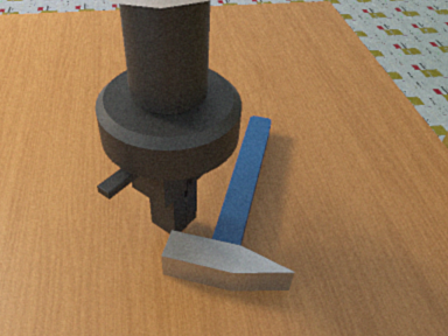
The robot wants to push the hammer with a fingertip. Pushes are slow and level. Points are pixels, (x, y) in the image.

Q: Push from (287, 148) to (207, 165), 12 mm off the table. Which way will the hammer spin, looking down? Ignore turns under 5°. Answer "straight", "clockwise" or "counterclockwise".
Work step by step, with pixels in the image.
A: In the image, it goes mostly left.
The center of mass is at (219, 253).
The push's line passes above the center of mass.
Pushing left, above the center of mass, turns it counterclockwise.
Answer: counterclockwise
